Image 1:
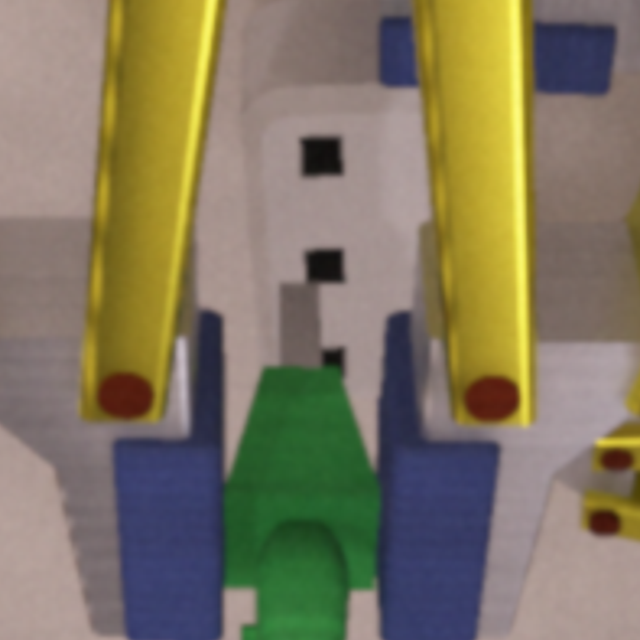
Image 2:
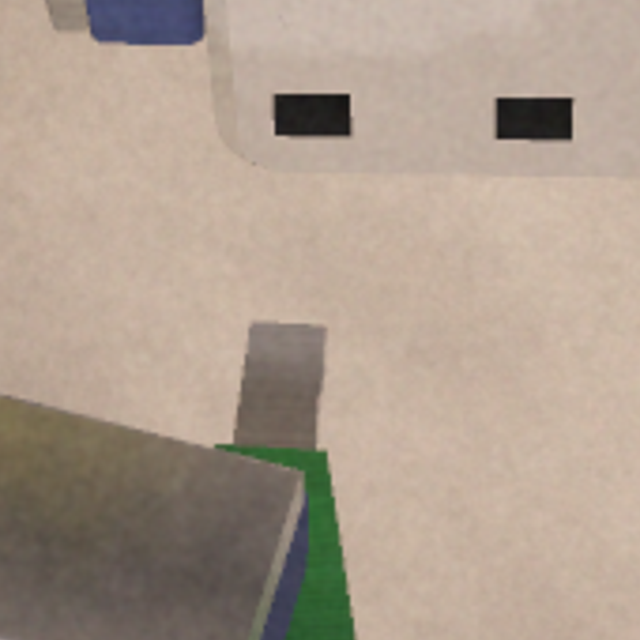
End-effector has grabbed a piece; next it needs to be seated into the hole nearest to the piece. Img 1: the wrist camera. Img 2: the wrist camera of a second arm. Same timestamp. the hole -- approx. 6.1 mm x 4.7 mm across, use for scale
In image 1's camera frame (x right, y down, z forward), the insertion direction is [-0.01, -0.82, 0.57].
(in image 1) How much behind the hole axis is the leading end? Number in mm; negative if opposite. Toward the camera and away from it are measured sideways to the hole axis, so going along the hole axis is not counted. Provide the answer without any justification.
0
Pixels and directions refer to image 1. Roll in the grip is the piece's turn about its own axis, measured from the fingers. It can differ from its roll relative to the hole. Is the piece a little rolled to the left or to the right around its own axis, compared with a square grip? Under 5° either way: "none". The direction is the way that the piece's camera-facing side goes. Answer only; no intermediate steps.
none
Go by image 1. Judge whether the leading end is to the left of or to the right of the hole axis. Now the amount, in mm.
Left, 3 mm
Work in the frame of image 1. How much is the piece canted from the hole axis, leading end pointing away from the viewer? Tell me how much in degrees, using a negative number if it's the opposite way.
1.0
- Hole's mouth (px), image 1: [321, 156]
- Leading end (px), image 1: [299, 299]
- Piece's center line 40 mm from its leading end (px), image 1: [301, 633]
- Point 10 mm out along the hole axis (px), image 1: [323, 224]
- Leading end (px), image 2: [288, 340]
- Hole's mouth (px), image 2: [312, 115]
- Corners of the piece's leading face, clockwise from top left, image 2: [250, 320], [327, 324], [326, 360], [251, 356]
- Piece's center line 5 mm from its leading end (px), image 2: [281, 396]
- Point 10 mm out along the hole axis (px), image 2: [302, 208]
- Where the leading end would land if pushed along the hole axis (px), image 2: [310, 140]
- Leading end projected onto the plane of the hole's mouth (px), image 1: [296, 155]
